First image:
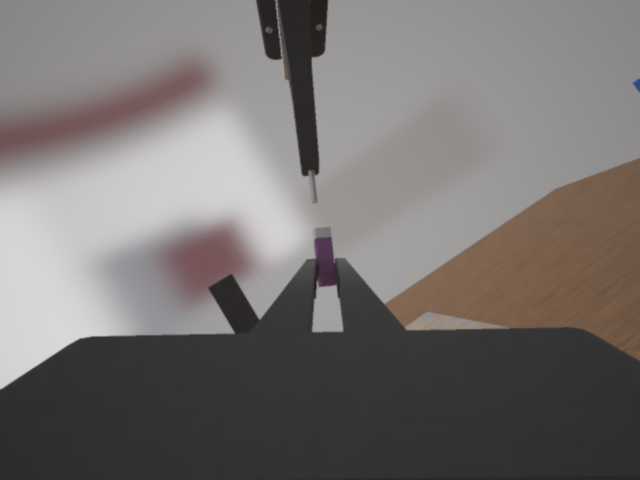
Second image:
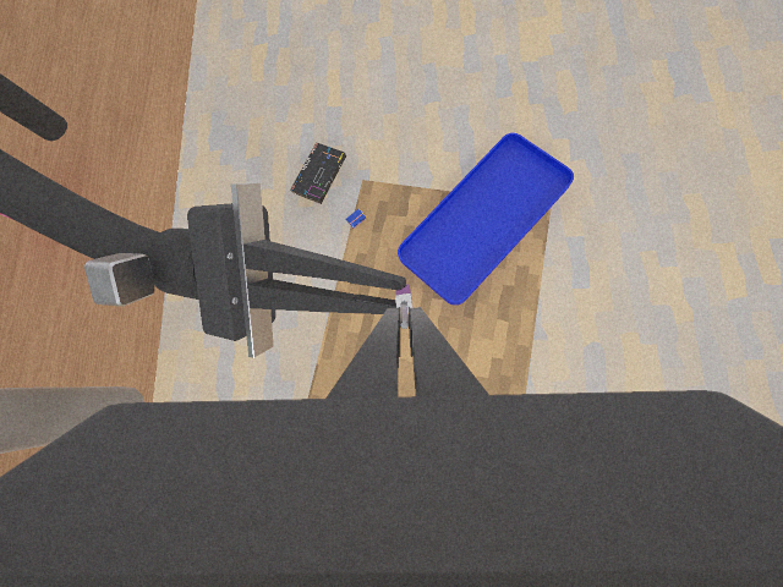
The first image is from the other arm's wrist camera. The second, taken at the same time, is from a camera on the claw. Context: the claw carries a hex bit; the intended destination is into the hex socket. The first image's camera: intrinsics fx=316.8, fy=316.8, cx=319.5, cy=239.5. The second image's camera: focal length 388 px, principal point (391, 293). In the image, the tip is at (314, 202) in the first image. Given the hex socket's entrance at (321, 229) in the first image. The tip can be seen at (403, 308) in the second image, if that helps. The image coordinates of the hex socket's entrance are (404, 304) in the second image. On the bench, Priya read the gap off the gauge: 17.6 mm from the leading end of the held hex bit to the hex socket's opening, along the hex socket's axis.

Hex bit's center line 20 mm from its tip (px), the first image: (311, 172)
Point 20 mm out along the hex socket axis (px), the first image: (318, 198)
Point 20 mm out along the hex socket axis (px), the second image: (404, 313)
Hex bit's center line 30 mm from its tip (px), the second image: (404, 324)
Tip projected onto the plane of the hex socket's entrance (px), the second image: (403, 300)
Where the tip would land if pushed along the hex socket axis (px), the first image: (317, 229)
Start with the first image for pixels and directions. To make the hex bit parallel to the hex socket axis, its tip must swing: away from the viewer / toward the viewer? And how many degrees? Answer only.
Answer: 0°
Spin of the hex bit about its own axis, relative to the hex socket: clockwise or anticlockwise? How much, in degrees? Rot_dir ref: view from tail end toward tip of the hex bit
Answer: Can't tell exactly from this view: somewhere between 0° and 40° anticlockwise. I'd look again from closer, or from another side.
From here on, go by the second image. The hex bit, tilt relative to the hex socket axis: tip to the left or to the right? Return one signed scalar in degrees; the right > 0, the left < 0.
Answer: 0
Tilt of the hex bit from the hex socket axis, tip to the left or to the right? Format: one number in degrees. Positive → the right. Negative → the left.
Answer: 0
